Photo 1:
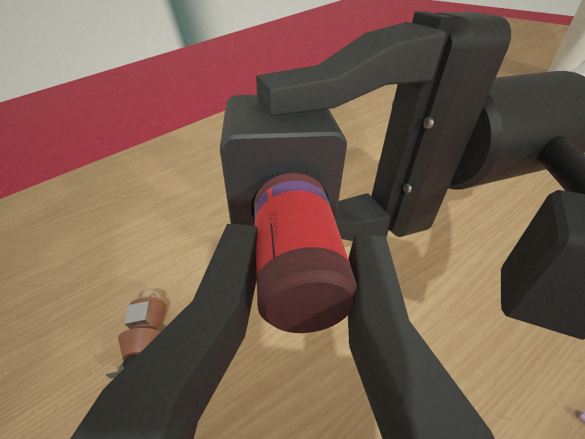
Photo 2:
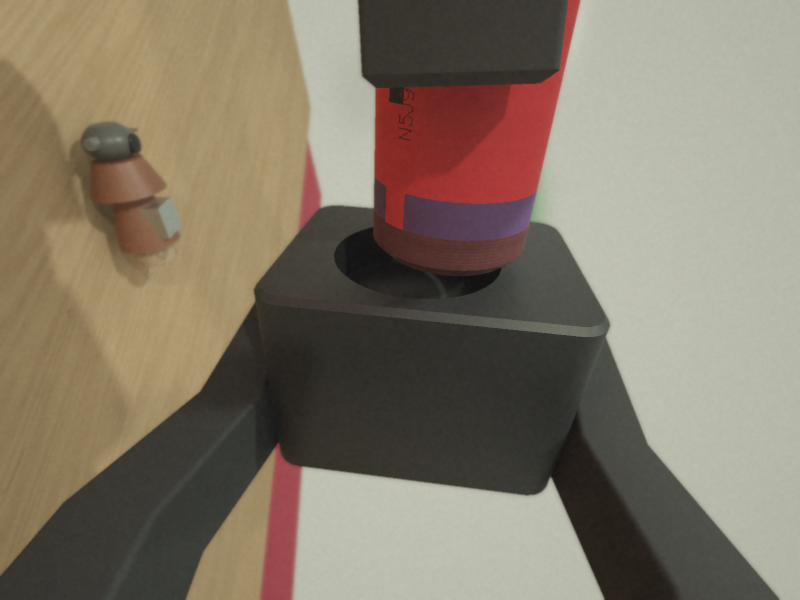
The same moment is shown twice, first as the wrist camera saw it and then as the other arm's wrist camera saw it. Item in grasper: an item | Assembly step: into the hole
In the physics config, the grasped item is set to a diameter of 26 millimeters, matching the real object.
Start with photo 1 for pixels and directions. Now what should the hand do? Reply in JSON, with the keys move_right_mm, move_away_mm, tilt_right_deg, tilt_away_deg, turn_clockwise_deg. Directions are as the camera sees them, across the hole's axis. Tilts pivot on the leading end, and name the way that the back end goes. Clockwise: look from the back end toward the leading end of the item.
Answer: {"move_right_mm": -0.4, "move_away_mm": 5.0, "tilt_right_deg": 0, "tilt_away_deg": 0, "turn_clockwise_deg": 0}
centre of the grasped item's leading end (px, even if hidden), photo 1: (290, 200)
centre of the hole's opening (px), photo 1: (290, 207)
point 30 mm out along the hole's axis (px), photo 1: (301, 268)
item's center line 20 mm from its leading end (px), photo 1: (297, 238)
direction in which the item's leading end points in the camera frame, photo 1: [-0.11, -0.64, 0.76]
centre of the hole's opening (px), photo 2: (417, 255)
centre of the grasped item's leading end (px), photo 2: (446, 246)
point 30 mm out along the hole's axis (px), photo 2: (432, 63)
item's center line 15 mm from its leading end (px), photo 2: (456, 159)
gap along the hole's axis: 2 mm
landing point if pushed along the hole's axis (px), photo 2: (445, 256)
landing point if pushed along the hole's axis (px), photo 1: (289, 197)
